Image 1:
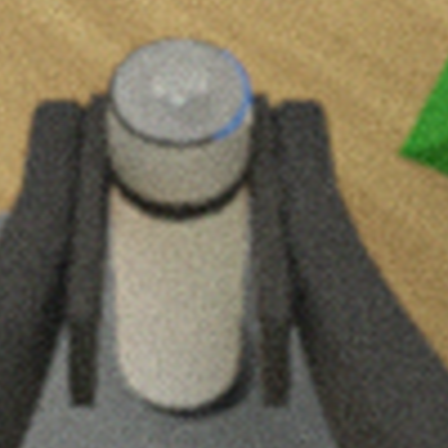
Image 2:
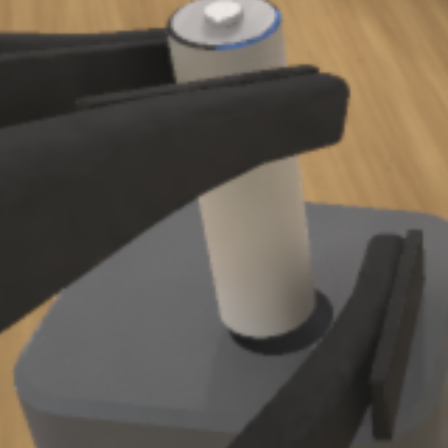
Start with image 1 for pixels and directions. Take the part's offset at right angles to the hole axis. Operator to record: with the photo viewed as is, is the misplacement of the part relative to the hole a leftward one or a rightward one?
Leftward
